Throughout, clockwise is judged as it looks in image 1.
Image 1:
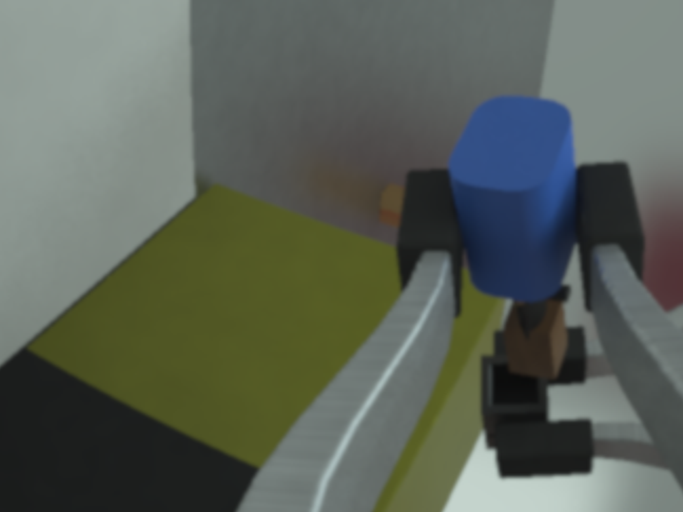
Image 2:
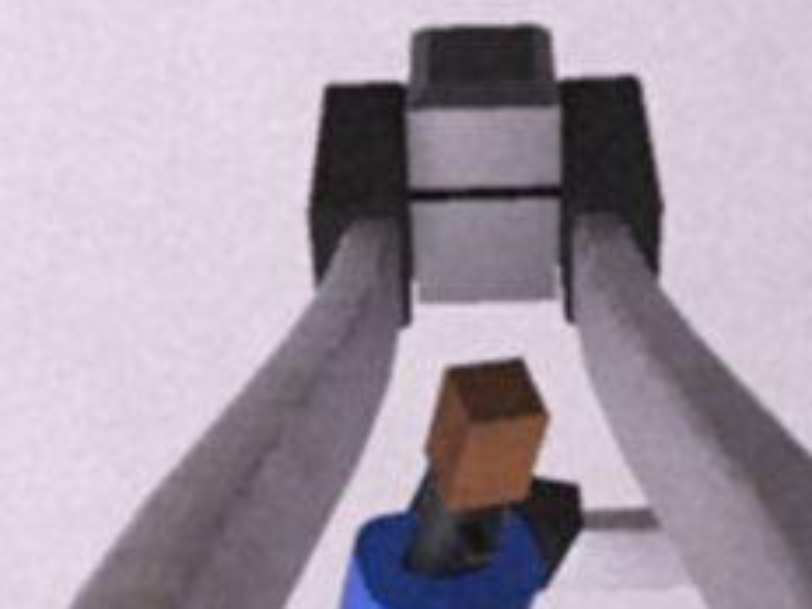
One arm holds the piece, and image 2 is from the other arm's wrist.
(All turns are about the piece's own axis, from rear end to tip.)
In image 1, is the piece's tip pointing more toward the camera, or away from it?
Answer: away
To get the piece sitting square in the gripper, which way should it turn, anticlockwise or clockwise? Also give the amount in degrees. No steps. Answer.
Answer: anticlockwise, 18 deg
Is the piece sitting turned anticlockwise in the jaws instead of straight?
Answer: no
